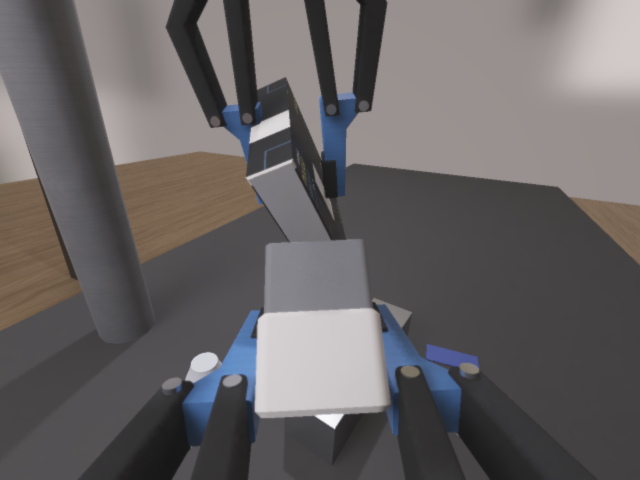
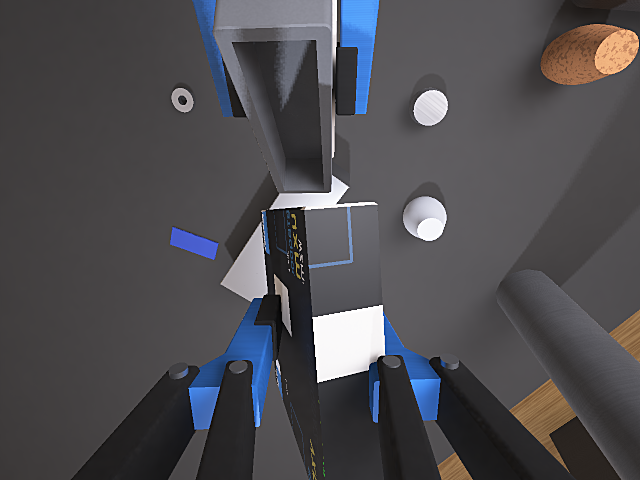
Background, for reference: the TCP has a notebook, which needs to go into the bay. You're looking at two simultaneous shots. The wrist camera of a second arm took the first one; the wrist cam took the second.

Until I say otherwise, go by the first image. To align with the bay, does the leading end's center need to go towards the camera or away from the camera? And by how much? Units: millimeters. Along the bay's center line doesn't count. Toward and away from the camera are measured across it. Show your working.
The first image: leading end at (312, 243), bay at (317, 287)
The second image: leading end at (299, 207), bay at (294, 143)
Let g be the gap along the axis, d the offset away from the first image's camera, and s the offset to the right in the first image
s ≈ -1.6 mm
In the first image it looks 20.8 mm out along the axis: 0.96 g - 0.27 d = 20.8
In the second image it looks 23.7 mm out along the axis: 0.85 g + 0.52 d + 0.07 s = 23.7
Solving: g = 23.7 mm, d = 7.1 mm
Final answer: 7.1 mm towards
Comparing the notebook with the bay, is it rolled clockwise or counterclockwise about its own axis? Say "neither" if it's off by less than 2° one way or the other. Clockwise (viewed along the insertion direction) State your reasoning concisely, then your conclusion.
Across its leading end, its midline runs from (294, 249) to (330, 237)
Matched to the bay, that would run from (293, 245) to (331, 241)
So it's rolled about 19° clockwise
Final answer: Clockwise
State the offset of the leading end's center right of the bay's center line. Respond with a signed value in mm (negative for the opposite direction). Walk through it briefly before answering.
Leading end at (312, 243), bay at (317, 287)
Gap along the axis ≈ 23.5 mm
Pushed straight in, it lands at (314, 291)
Its miss has a component of 3.7 px left
Scale that way ≈ 2.3 px/mm
Offset = 3.7 / 2.3 = 1.6 mm
Final answer: -1.6
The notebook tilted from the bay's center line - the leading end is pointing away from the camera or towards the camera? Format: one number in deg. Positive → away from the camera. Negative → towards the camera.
-21
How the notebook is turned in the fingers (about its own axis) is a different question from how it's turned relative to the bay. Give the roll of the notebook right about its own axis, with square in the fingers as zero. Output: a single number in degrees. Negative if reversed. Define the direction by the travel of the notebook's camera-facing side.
-16
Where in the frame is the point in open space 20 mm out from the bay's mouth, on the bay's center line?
(315, 244)
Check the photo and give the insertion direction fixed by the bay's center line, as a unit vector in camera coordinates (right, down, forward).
[0.05, 0.91, -0.41]
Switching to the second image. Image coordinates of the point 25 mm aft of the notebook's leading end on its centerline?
(304, 270)
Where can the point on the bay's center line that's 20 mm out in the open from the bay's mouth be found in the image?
(293, 191)
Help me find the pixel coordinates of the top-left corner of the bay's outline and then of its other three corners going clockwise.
(231, 42), (316, 39), (324, 190), (284, 190)
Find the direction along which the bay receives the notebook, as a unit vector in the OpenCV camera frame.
[0.00, -0.97, 0.25]
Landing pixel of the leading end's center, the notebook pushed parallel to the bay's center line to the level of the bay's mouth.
(300, 152)
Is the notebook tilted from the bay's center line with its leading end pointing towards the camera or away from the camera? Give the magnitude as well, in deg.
20° towards
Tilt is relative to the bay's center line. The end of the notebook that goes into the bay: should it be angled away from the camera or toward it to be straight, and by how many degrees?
Away from the camera, 20°
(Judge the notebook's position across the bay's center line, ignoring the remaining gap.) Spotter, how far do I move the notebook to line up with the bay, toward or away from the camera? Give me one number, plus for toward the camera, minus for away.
+7.0 mm
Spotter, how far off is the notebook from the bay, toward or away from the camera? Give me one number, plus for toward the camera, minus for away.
-7.0 mm
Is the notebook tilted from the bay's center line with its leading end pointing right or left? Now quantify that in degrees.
6° left
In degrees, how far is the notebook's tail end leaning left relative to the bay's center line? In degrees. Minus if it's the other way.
-6
